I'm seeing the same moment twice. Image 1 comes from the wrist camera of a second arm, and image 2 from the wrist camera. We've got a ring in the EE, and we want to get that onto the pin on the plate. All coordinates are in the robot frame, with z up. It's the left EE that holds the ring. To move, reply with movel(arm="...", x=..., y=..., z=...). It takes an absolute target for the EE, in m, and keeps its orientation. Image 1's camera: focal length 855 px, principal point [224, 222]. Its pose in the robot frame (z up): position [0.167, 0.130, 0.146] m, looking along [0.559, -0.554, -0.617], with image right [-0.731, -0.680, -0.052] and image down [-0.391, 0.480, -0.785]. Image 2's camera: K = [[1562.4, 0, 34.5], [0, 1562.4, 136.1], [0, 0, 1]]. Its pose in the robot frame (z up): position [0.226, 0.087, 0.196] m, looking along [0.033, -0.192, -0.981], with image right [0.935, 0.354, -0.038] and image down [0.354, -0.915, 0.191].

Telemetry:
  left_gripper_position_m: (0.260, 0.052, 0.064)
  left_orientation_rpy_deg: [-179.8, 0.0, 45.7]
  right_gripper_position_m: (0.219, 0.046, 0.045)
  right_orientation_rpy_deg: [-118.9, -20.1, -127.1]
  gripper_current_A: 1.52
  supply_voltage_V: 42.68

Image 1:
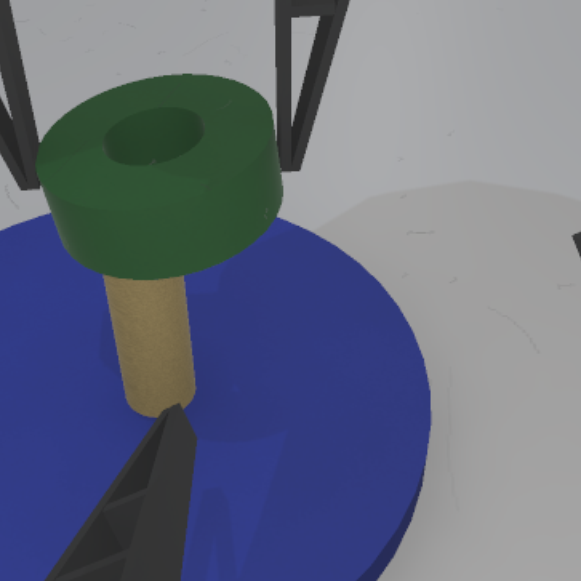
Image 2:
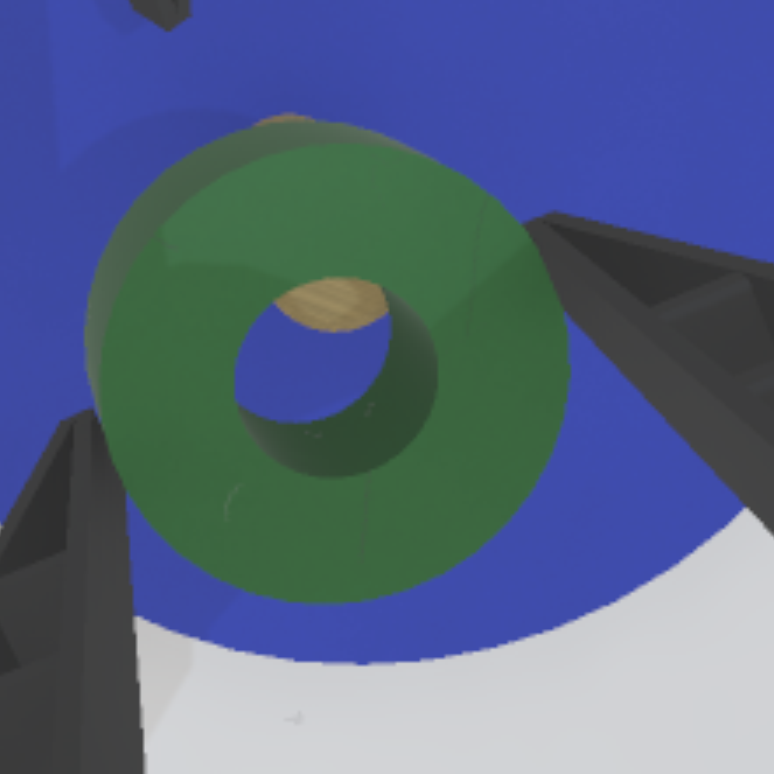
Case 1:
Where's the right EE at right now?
(0.219, 0.046, 0.045)

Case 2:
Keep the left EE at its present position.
movel(arm="left", x=0.260, y=0.052, z=0.064)

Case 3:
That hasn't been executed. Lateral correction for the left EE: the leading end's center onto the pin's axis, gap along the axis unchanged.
movel(arm="left", x=0.262, y=0.059, z=0.064)
